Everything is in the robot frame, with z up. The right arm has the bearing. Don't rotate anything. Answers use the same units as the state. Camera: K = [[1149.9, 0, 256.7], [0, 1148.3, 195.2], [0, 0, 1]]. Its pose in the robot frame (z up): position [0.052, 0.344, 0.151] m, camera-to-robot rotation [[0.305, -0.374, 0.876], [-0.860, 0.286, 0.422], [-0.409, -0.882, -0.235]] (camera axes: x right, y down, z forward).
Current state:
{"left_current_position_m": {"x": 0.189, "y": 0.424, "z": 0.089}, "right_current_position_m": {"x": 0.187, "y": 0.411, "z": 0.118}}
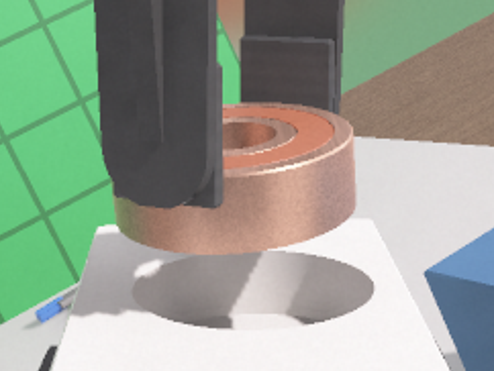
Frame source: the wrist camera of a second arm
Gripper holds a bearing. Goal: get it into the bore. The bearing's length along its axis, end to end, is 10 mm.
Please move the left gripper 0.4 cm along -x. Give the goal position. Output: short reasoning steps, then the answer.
Now at {"x": 0.189, "y": 0.424, "z": 0.089}
Move by {"x": -0.004, "y": 0.000, "z": 0.000}
x: 0.189 - 0.004 = 0.185
y: 0.424 + 0.000 = 0.424
z: 0.089 + 0.000 = 0.089
Answer: {"x": 0.185, "y": 0.424, "z": 0.089}

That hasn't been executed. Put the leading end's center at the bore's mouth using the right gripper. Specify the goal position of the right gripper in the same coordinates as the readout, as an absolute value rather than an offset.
{"x": 0.185, "y": 0.413, "z": 0.107}
